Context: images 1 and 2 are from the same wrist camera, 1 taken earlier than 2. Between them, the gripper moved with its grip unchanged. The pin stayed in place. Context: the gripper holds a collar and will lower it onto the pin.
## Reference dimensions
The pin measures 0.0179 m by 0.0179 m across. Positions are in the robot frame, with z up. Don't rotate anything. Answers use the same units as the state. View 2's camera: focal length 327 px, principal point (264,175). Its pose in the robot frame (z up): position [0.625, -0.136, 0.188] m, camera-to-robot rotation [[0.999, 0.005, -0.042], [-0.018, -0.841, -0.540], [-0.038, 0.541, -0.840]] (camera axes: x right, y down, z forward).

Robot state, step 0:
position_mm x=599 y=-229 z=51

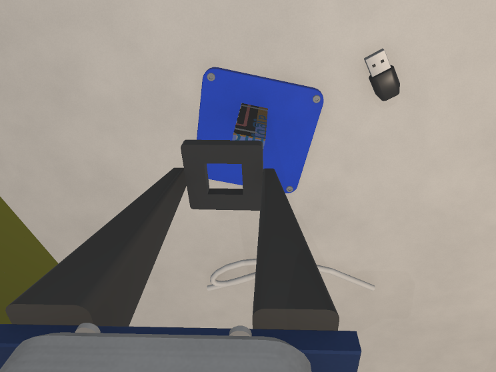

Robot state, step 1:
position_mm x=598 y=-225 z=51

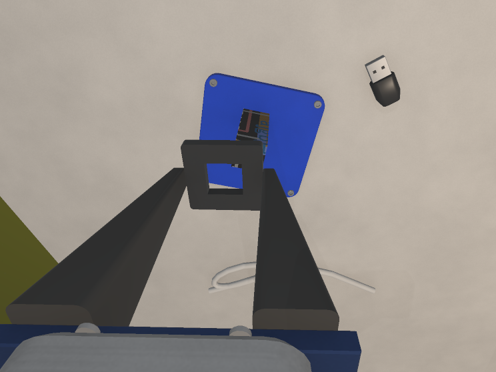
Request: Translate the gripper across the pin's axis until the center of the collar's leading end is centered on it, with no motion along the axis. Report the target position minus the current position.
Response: x=10 y=-2 z=0

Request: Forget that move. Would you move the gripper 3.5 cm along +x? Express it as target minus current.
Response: x=35 y=0 z=0
